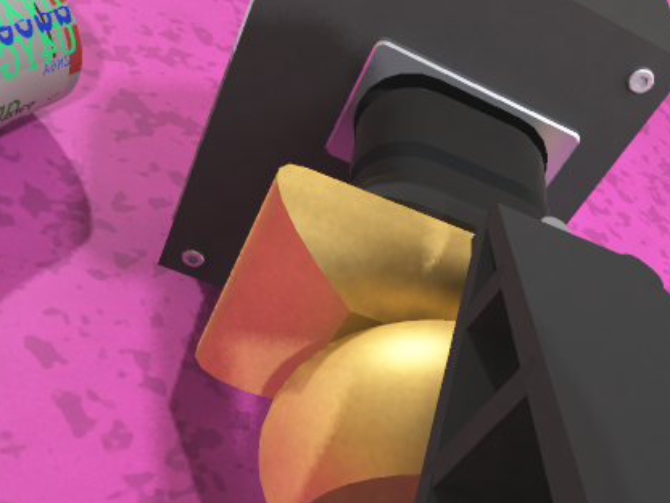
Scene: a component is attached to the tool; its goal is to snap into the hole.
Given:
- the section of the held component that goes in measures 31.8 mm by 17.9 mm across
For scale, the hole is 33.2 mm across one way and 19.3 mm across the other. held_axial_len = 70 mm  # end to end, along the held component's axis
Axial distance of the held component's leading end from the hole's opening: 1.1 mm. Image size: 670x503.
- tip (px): (451, 149)
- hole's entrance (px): (451, 145)
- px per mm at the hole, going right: 6.1
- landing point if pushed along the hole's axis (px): (451, 145)
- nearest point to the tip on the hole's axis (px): (451, 149)
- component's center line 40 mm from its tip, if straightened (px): (447, 321)
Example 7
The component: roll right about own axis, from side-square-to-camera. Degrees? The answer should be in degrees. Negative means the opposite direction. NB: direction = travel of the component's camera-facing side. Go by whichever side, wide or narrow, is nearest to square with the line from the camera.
26
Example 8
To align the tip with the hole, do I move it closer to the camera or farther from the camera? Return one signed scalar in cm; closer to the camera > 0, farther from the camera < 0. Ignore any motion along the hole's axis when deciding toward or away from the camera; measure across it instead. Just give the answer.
0.0
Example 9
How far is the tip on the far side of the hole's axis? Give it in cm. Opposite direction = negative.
0.0
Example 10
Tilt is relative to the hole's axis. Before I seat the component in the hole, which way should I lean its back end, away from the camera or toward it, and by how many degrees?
Toward the camera, by 5 degrees.
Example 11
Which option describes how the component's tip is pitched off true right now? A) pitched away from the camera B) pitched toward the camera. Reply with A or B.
B
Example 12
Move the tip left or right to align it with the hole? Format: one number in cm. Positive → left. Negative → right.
0.0
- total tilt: 5 deg
